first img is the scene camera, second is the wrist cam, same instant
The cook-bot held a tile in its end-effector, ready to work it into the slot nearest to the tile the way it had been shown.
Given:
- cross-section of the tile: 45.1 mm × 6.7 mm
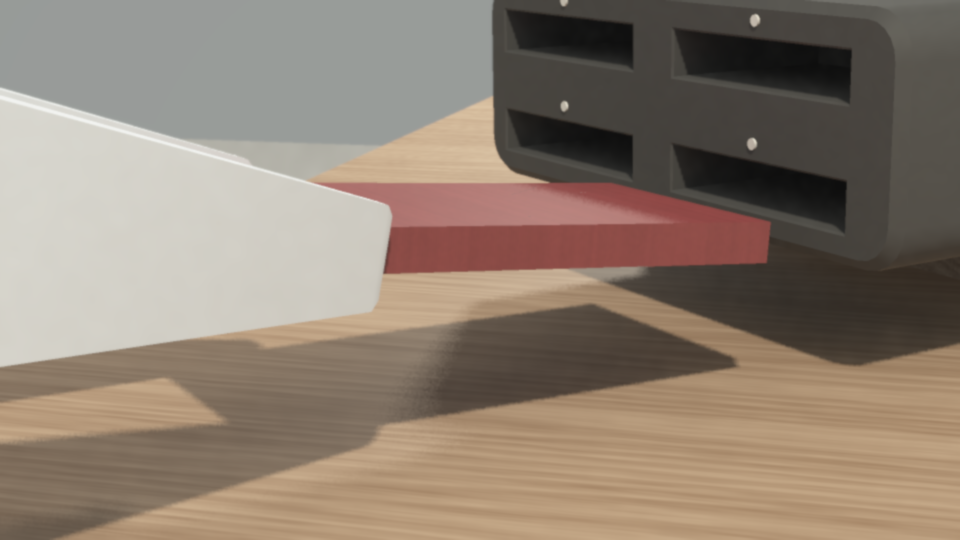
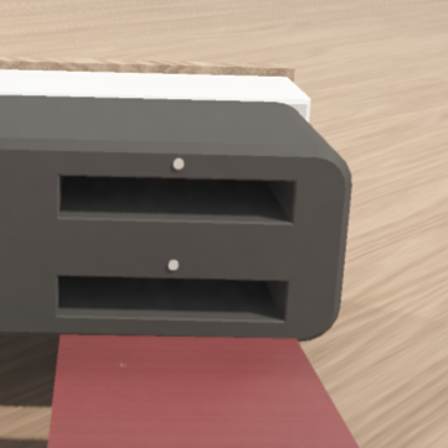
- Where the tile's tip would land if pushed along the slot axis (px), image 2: (171,318)
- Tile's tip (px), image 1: (685,220)
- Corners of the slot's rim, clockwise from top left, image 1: (671,144), (845,181), (843,234), (671,190)
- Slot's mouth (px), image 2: (171,298)
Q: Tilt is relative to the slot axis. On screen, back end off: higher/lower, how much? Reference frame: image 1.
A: Higher, 6°
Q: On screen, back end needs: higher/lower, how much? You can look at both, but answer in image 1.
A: Lower, 6°
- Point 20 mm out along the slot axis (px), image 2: (180,345)
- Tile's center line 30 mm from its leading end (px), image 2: (193,425)
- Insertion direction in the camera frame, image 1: [0.86, -0.13, 0.49]
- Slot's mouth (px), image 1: (751,186)
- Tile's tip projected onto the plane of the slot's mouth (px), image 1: (751,210)
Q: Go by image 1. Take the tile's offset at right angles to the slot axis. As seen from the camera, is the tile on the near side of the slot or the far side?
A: far
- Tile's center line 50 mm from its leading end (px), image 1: (431,223)
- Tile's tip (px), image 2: (177,353)
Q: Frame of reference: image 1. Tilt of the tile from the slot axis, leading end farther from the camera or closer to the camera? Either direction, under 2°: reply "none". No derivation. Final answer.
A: none
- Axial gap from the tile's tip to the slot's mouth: 15 mm
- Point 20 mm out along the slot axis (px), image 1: (660,198)
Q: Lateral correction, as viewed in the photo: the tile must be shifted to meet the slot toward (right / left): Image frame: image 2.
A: Right
